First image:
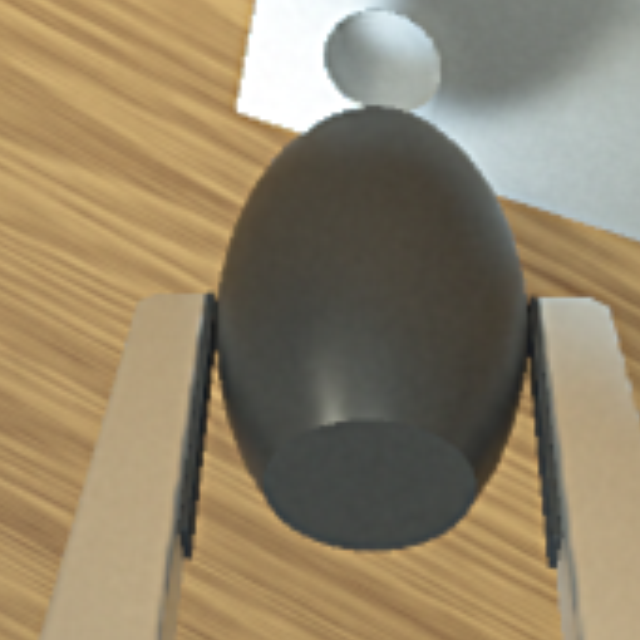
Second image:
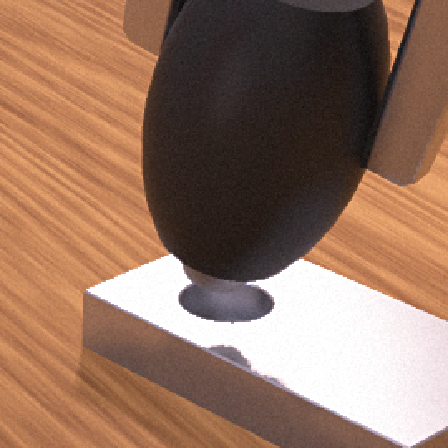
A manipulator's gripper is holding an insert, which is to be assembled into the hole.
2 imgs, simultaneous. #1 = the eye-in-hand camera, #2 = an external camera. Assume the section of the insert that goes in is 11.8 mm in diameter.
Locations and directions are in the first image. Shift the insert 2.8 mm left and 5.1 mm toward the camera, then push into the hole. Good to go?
No. Tilt the insert's rear end 14.7° left, pivoting on its tip. Then make that move, and guide it straight in.
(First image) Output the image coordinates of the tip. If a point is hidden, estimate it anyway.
[372, 140]
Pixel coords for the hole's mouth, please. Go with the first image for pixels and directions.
[381, 63]
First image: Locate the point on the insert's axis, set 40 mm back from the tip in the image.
[369, 407]
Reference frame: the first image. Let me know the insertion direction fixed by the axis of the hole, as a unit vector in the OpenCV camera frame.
[0.31, -0.62, 0.72]
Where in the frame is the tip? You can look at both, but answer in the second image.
[213, 272]
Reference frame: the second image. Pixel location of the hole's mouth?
[226, 300]
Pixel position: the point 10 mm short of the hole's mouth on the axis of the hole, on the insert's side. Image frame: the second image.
[229, 238]
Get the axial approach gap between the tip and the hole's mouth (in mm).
7.0 mm
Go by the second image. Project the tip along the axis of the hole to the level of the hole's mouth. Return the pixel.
[211, 316]
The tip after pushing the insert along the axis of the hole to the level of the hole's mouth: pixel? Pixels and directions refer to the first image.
[387, 106]
